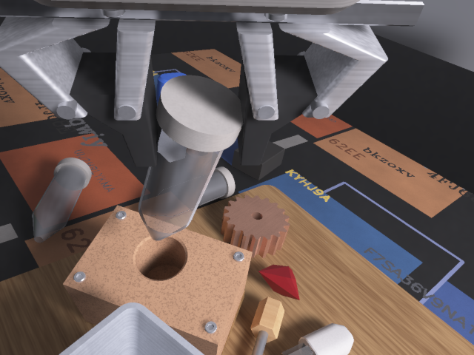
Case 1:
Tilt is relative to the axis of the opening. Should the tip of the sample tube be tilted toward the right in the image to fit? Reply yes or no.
yes

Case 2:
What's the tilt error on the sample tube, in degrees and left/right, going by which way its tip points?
15° left

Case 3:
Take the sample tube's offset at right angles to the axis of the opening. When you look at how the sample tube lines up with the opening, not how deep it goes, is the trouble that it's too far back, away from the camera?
No
